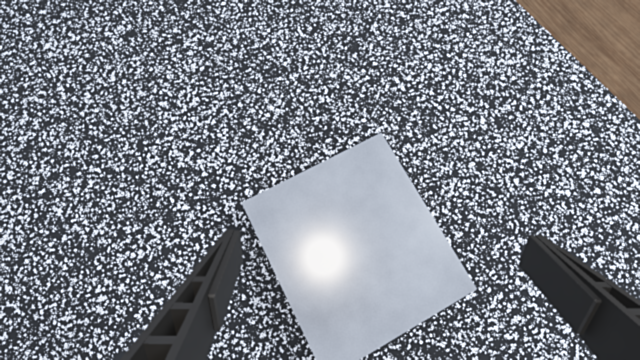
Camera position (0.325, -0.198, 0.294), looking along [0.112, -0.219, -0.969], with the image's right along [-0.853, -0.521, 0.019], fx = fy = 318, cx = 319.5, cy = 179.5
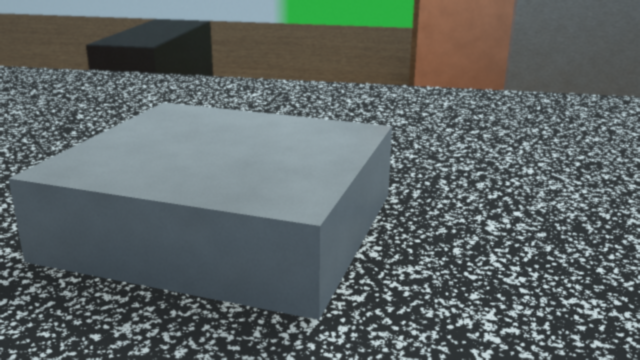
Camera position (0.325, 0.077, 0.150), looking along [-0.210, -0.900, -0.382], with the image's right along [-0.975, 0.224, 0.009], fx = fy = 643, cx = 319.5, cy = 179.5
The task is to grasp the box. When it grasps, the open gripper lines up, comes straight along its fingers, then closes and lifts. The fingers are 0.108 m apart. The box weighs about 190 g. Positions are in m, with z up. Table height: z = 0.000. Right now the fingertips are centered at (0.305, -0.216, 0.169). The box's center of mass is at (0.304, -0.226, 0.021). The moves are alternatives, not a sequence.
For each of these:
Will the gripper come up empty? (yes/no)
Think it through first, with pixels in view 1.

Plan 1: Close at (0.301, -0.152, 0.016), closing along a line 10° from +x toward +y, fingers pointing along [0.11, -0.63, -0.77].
Open fingertips: (247, 300) and (372, 354)
Their height above the table: 0.016 m
Way in: clear.
The fingers overlap it by 0.033 m from their tips.
They meet a corner or a slope.
That's too steep for friction to hold.
Answer: yes

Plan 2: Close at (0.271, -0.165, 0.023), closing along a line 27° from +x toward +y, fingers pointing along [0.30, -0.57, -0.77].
Open fingertips: (281, 330) and (419, 340)
Their height above the table: 0.023 m
Way in: clear.
The fingers overlap it by 0.030 m from their tips.
They meet a corner or a slope.
That's too steep for friction to hold.
Answer: yes
